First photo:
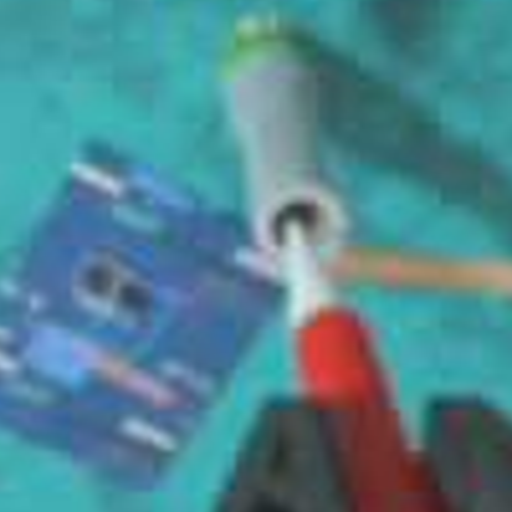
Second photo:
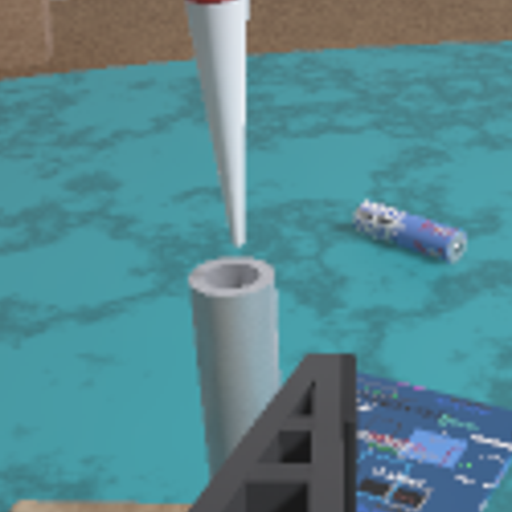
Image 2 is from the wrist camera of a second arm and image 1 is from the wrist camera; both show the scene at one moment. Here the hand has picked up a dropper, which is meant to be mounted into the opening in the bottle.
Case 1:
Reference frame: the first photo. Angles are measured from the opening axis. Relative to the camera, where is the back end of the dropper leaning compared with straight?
Toward the camera

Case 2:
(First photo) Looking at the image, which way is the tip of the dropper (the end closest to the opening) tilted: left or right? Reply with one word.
left

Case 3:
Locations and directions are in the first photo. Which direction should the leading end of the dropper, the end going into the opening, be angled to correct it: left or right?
right

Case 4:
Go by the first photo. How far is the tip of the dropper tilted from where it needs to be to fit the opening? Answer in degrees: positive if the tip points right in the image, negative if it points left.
-2°

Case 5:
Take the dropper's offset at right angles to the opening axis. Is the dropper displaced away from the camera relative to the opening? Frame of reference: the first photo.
No

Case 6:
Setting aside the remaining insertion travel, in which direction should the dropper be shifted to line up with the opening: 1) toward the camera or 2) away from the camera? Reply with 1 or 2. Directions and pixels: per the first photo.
2

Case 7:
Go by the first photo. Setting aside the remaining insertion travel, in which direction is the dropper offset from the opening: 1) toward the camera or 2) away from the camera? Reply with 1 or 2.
1
